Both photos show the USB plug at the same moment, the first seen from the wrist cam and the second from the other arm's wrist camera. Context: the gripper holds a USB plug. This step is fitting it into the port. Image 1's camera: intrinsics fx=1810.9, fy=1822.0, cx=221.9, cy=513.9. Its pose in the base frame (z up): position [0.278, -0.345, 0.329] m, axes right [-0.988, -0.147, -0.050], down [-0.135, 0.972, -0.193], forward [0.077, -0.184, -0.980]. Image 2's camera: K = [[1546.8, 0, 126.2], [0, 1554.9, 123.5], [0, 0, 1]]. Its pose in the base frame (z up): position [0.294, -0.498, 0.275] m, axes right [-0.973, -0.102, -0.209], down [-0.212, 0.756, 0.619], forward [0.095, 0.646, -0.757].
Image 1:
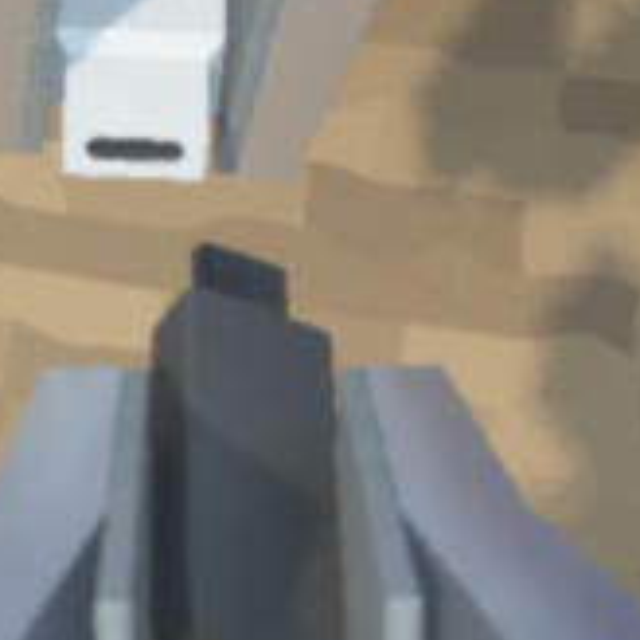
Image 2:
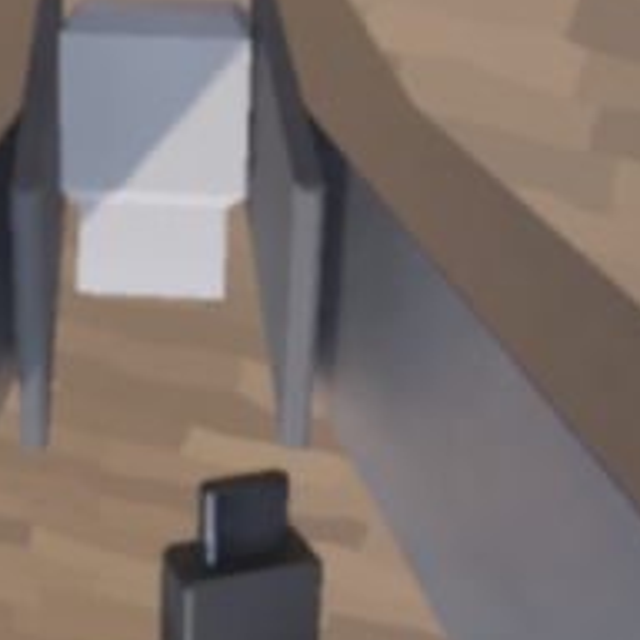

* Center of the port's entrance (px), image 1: (134, 150)
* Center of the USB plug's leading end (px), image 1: (239, 261)
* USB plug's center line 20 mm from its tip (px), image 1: (244, 469)
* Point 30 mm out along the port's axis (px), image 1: (128, 435)
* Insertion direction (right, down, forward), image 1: [-0.01, -0.84, 0.55]
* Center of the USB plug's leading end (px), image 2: (244, 479)
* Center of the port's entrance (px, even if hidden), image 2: (153, 280)
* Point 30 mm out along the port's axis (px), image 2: (148, 587)
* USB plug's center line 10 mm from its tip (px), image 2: (241, 582)
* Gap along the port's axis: 1.6 cm
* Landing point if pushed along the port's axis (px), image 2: (251, 305)
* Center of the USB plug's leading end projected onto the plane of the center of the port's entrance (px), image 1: (236, 117)

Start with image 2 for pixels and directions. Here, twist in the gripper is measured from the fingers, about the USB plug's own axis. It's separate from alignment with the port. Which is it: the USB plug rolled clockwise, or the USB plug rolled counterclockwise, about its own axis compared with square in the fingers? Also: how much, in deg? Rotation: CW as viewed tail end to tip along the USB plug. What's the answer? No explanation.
28° clockwise

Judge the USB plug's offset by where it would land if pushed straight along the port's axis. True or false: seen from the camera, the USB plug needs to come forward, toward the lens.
False

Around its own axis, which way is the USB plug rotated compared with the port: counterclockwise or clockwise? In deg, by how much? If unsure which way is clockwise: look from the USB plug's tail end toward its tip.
24° clockwise

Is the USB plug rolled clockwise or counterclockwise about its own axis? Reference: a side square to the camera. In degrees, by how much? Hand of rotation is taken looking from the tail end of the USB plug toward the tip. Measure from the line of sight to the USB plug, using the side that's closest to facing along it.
24° clockwise

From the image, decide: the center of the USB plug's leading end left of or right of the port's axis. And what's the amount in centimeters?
0.8 cm right

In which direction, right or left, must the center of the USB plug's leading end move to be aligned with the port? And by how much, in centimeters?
0.8 cm left
